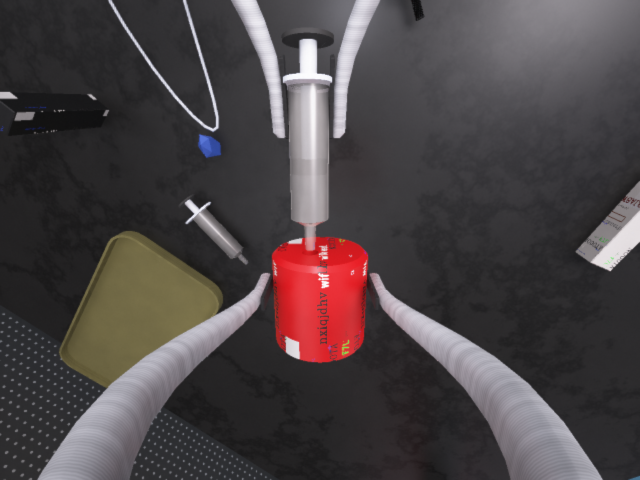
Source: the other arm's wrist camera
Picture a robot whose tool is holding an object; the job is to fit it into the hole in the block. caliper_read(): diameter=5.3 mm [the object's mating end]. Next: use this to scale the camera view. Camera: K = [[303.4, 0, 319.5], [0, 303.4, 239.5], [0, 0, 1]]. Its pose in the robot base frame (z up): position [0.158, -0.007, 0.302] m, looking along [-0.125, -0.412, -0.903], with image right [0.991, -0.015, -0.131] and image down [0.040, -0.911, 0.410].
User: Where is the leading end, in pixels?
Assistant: x=310, y=249

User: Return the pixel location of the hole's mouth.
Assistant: x=310, y=252

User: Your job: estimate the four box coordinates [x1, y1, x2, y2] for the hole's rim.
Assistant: [301, 249, 318, 255]

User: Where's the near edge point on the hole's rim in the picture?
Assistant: x=310, y=255

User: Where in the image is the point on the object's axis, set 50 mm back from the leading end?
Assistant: x=308, y=130

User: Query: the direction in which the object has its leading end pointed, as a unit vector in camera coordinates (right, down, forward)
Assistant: [0.00, 0.95, 0.31]

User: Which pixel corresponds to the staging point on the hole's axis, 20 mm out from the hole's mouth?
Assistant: x=309, y=208

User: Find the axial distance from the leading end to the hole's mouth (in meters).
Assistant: 0.0016 m

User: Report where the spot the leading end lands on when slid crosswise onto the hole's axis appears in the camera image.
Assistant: x=310, y=249

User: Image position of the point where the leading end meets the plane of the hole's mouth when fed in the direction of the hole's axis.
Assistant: x=310, y=252

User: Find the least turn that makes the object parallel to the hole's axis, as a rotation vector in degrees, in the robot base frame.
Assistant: [0, 0, 0]

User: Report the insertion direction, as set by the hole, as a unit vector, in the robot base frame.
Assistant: [0.00, -0.99, 0.11]

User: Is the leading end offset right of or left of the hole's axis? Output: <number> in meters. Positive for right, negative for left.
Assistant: 0.0000
